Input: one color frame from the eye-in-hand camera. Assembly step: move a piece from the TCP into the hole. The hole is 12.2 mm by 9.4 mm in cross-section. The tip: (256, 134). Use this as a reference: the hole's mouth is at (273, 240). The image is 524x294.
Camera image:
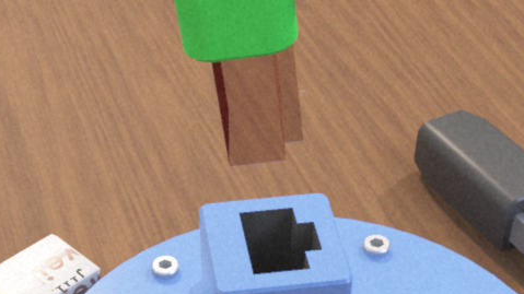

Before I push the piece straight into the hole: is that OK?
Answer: No. Swing the piece's top 7° to the right, pivoting on its tip. Twist it 8° anticlockwise, as seen from its top. Shift the piece 2.4 mm to the right and 1.5 mm nearer to the camera. Then guide it straight in.
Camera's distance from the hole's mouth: 14.0 cm
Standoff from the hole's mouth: 15.3 mm
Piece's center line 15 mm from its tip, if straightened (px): (257, 22)
